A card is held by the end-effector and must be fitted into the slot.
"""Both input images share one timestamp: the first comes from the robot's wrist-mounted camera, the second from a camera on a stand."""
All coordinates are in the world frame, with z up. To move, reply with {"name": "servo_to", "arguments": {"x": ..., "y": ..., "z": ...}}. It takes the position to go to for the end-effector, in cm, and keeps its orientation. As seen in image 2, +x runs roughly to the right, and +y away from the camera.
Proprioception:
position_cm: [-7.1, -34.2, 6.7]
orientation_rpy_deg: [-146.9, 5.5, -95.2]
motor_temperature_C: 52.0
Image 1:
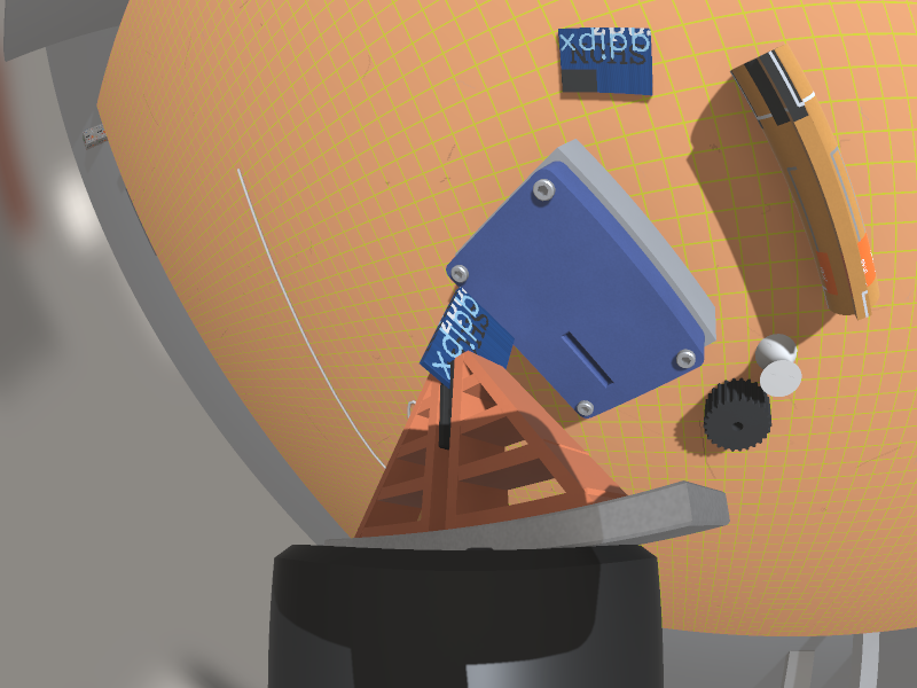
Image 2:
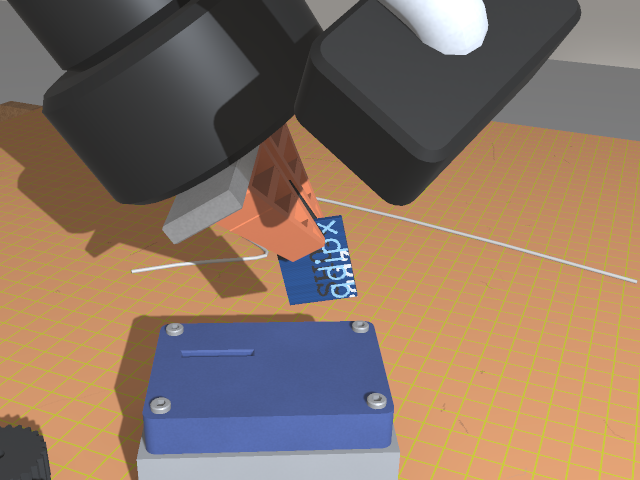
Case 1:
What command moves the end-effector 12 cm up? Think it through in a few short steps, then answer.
Now at [-7.1, -34.2, 6.7]
Move by [0.0, 0.0, 12.0]
x: -7.1 + 0.0 = -7.1
y: -34.2 + 0.0 = -34.2
z: 6.7 + 12.0 = 18.7
Answer: {"name": "servo_to", "arguments": {"x": -7.1, "y": -34.2, "z": 18.7}}

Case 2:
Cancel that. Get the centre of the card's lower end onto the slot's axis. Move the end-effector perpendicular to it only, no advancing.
{"name": "servo_to", "arguments": {"x": -10.8, "y": -34.6, "z": 6.7}}
